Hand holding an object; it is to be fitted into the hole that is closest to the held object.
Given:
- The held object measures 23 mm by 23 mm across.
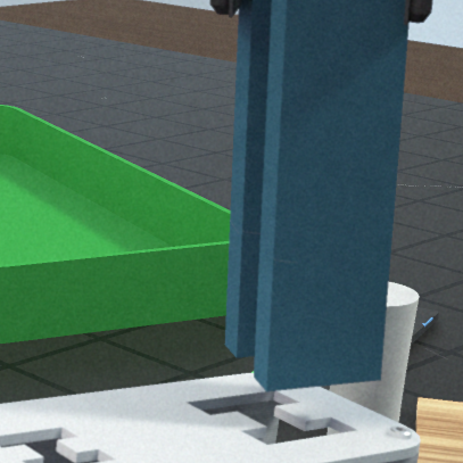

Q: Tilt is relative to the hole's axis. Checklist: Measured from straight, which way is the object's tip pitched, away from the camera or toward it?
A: The tip is pitched 7° away from the camera.
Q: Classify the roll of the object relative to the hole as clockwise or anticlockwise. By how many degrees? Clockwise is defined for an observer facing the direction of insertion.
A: 21° clockwise
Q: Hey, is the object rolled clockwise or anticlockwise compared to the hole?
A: Clockwise
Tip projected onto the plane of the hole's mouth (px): (293, 411)
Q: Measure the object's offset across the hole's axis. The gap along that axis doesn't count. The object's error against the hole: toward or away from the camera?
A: Away
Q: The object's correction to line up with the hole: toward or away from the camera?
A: Toward
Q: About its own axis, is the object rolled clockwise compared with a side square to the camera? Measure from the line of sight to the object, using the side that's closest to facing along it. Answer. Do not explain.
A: No
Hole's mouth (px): (271, 416)
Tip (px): (300, 362)
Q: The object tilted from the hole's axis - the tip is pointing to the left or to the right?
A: Right
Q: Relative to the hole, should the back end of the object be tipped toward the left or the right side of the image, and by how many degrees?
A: Toward the right side, 5 degrees
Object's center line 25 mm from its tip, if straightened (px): (319, 238)
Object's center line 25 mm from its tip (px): (307, 241)
